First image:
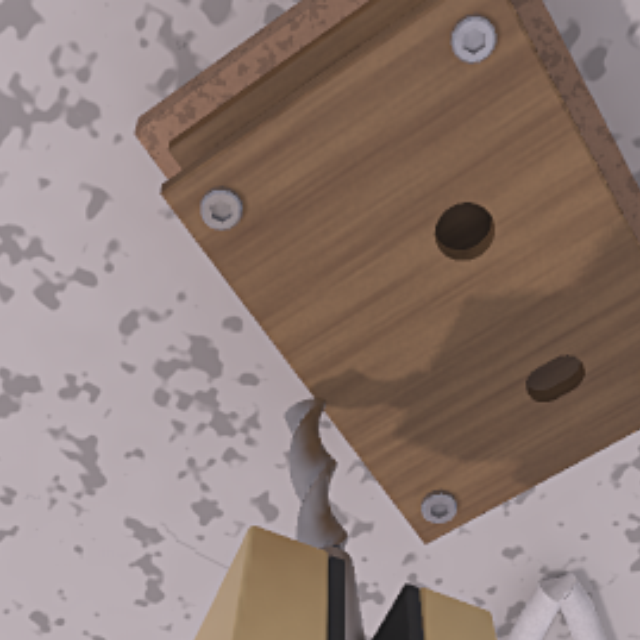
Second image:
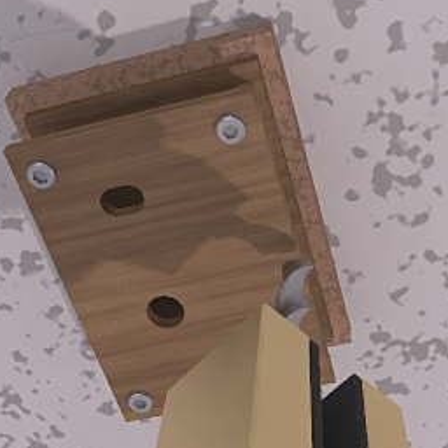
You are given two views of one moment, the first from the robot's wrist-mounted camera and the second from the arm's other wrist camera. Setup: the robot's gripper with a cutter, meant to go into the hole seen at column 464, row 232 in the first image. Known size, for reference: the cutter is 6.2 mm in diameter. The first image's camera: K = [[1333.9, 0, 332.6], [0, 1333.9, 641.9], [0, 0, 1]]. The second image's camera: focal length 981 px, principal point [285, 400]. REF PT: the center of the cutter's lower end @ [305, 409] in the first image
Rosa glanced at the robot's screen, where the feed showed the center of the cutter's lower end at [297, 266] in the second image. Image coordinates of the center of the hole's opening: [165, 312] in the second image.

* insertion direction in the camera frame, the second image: [0.02, -0.61, 0.79]
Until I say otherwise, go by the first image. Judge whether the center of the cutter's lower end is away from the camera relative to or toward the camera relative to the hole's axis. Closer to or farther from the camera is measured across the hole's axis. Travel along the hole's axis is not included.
away
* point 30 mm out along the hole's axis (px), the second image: [145, 403]
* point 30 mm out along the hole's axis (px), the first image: [493, 340]
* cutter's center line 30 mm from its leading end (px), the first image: [323, 541]
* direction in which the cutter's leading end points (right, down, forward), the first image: [-0.08, -0.65, 0.76]
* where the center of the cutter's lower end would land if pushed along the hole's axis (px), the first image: [305, 388]
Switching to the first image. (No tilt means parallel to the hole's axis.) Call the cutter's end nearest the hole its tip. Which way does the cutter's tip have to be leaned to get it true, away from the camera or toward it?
Away
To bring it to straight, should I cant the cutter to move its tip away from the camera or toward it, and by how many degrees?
Tip away from the camera, 2°
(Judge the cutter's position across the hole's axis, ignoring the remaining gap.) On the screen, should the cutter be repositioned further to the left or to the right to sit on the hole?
It should be repositioned further to the right.
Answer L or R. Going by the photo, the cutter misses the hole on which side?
L
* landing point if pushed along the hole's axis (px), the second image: [298, 251]
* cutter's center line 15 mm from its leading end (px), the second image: [292, 306]
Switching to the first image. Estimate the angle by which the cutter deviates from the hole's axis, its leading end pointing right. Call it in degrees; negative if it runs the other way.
-3
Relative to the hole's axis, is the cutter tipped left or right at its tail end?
right
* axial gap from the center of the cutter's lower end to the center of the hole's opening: 6 mm
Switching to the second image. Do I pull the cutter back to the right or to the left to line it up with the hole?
left
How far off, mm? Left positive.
-24 mm
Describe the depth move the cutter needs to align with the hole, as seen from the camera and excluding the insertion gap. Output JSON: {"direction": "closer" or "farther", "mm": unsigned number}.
{"direction": "farther", "mm": 18}
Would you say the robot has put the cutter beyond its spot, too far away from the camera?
No
